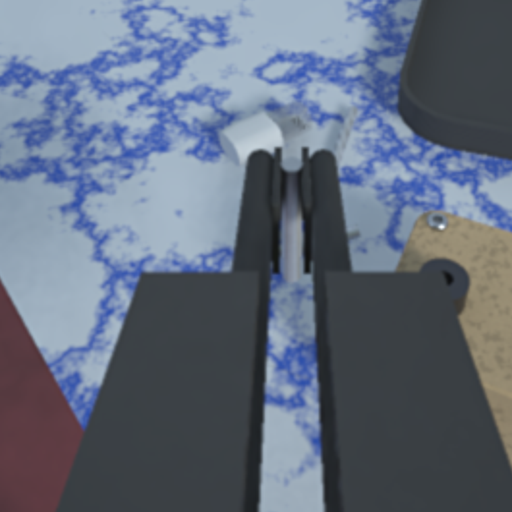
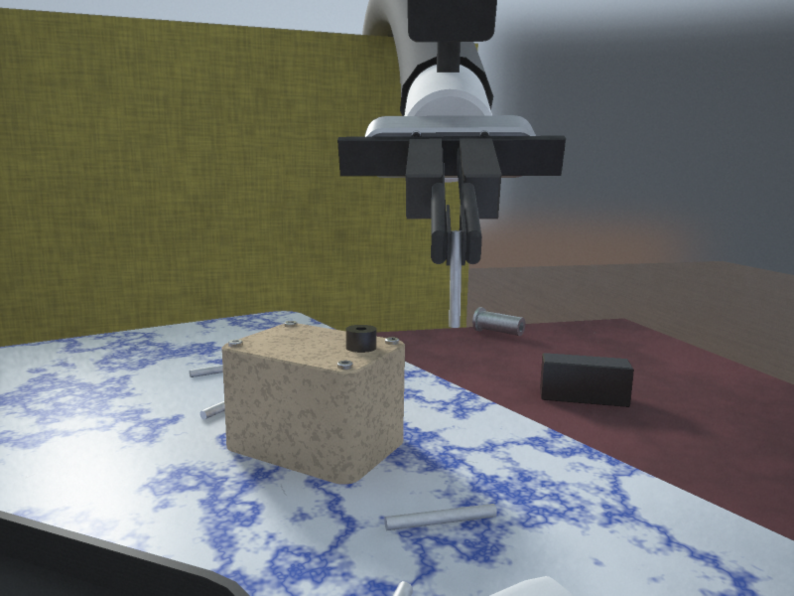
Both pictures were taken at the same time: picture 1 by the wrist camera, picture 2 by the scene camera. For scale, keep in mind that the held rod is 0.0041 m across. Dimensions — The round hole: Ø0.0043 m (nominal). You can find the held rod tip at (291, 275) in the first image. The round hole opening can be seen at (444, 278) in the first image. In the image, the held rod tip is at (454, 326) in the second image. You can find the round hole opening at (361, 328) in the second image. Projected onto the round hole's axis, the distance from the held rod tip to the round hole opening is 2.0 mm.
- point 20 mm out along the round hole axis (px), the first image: (455, 220)
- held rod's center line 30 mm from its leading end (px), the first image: (291, 183)
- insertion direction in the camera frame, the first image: [0.02, 0.78, 0.63]
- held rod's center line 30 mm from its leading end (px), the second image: (456, 246)
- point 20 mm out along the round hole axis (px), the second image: (361, 276)
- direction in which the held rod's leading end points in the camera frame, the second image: [0.00, 0.98, 0.21]
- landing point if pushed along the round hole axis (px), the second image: (454, 331)
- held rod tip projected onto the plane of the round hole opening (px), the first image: (291, 280)
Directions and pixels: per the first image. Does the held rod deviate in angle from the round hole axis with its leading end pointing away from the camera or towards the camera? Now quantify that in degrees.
0 degrees
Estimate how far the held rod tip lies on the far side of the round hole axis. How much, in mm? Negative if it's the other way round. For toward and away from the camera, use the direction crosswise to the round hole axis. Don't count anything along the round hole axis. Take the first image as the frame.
-5
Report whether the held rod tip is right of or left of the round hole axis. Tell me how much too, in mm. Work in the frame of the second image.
right, 35 mm
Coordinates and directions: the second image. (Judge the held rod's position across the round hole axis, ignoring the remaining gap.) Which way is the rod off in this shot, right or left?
It's off to the right.
